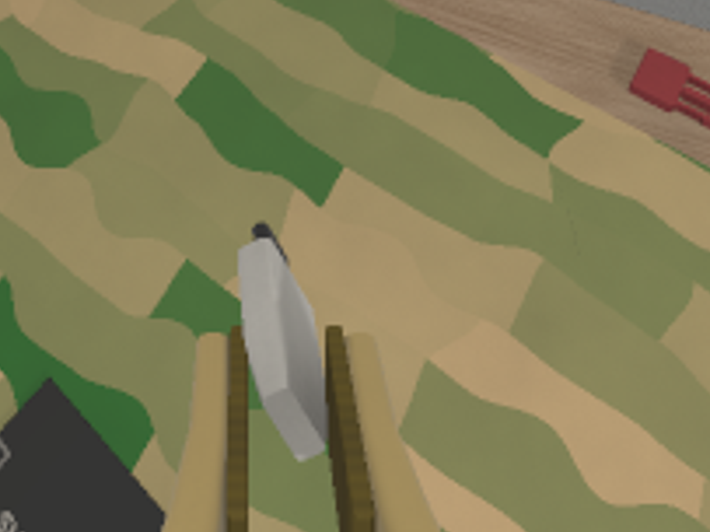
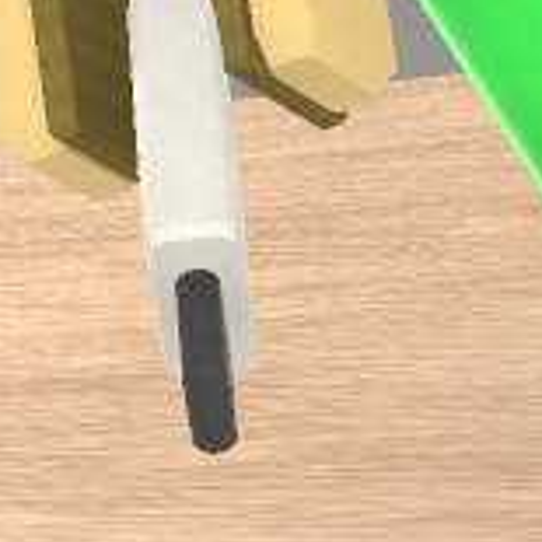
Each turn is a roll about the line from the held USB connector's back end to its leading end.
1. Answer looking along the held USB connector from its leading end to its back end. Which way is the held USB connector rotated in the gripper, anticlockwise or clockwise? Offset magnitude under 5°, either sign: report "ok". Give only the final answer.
Clockwise
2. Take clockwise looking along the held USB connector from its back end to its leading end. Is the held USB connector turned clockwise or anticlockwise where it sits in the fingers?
Anticlockwise
